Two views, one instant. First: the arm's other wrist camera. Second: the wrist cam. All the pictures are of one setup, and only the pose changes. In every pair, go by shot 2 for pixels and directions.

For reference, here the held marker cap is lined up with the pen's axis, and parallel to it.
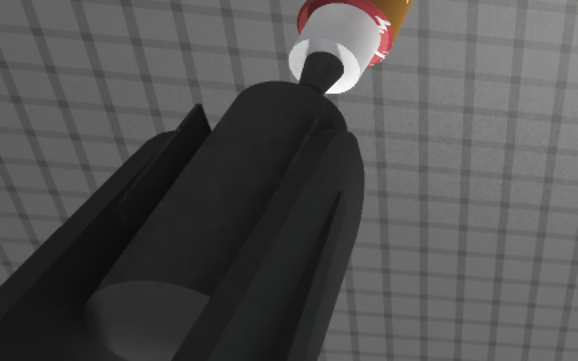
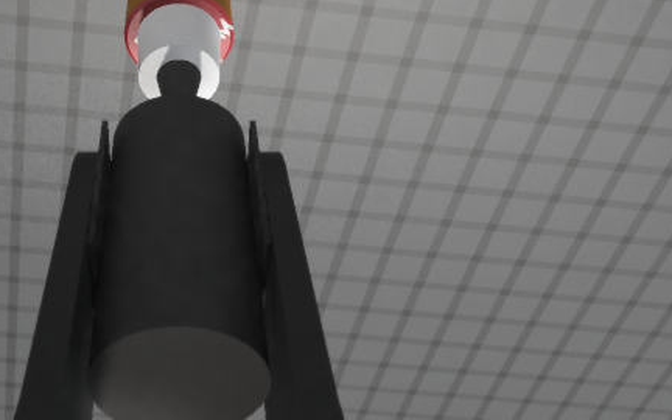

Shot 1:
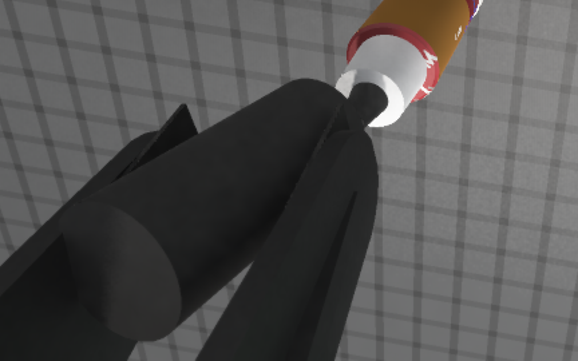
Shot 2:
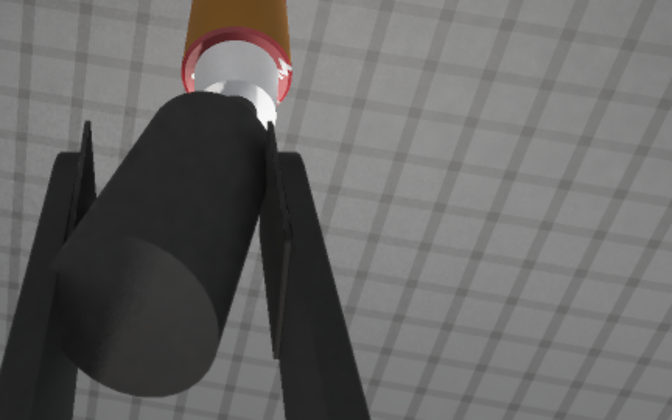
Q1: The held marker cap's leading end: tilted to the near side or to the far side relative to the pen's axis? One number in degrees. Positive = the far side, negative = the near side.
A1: 10

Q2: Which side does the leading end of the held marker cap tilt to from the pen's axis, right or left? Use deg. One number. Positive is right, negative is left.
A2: 11

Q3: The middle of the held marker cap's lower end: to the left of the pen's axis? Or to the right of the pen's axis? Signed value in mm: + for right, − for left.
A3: -3.0
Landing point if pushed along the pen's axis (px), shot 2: (211, 130)

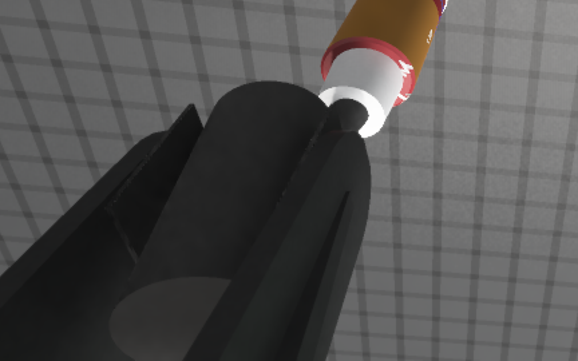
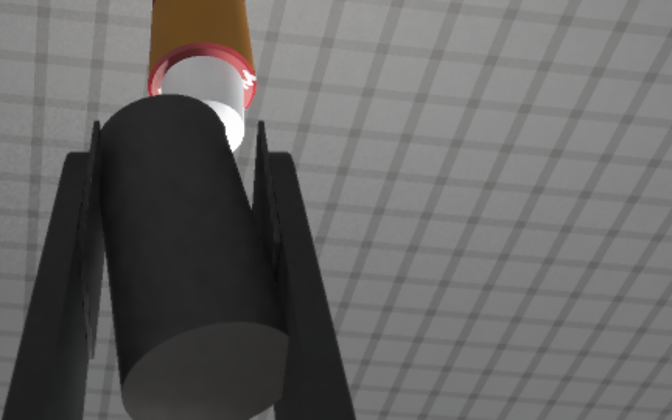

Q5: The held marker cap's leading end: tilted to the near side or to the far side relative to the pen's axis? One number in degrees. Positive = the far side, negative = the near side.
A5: 0

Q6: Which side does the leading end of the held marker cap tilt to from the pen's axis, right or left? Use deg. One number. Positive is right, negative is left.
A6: -10

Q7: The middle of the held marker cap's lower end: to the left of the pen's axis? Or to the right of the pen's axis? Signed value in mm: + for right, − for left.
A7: -5.9
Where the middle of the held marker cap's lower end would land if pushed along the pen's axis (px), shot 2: (160, 120)

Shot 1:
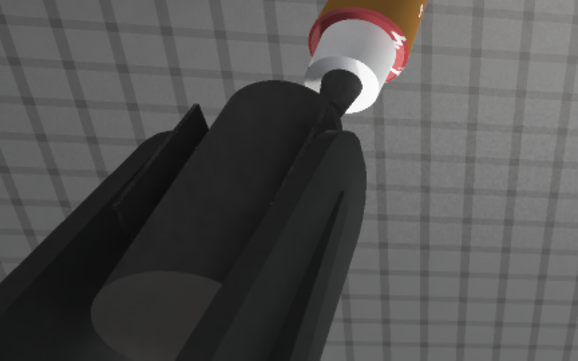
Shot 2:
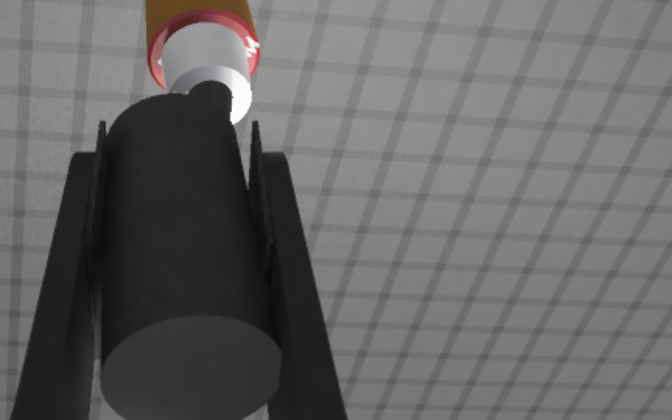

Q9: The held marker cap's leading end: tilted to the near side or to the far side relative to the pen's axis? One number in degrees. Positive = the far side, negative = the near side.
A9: 1

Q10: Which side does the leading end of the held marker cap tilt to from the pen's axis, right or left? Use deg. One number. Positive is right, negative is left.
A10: -1

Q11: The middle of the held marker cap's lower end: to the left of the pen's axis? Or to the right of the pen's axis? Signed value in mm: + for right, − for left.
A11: -5.7
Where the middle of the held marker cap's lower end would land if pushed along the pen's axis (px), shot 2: (170, 131)

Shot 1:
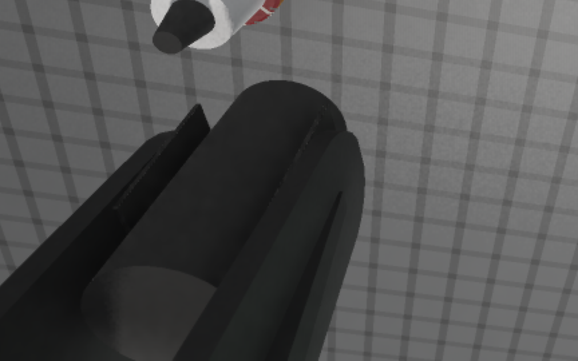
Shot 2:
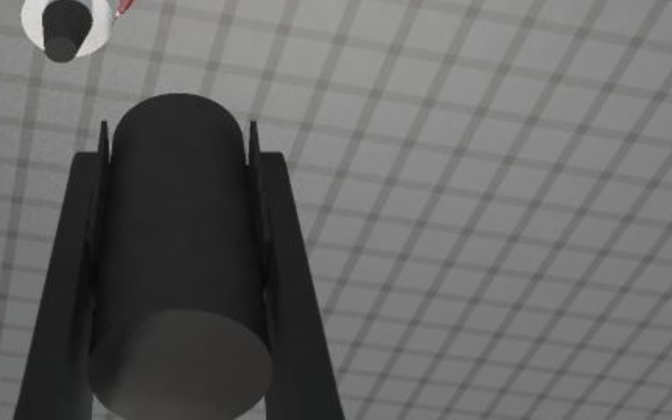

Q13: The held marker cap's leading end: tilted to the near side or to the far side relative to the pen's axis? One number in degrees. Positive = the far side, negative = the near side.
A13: 3

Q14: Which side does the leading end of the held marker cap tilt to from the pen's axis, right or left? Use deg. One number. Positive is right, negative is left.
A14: 0

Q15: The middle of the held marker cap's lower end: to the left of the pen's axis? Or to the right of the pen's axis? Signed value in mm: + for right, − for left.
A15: 15.4
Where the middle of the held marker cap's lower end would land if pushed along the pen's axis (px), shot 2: (178, 141)
